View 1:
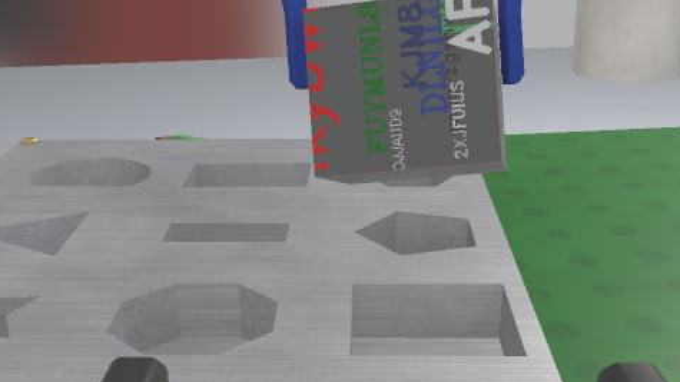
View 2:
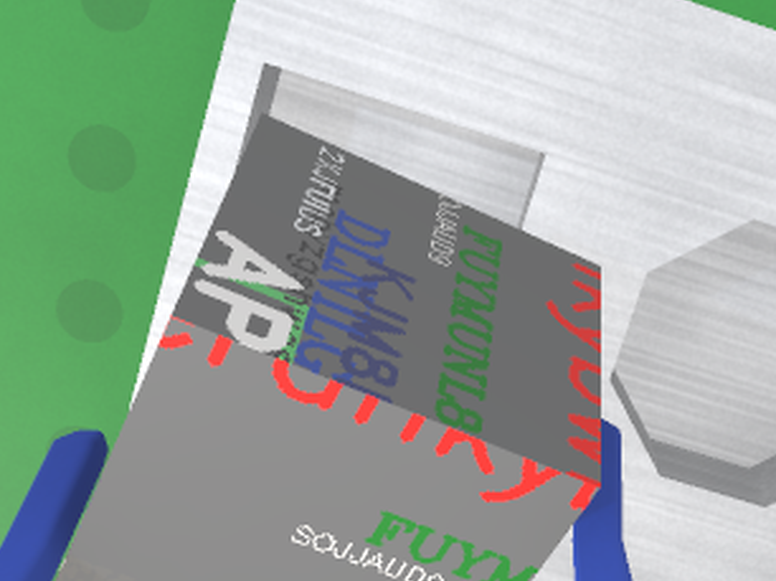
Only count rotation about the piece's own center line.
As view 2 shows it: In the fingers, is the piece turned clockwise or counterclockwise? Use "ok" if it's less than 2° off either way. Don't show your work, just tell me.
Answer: clockwise
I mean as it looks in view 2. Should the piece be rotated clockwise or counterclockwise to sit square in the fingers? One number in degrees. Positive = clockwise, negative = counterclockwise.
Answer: -30.4
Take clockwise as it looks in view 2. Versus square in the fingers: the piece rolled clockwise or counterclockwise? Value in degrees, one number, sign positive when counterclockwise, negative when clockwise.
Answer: -30.4
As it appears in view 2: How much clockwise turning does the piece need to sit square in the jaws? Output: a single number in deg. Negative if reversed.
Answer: -30.4
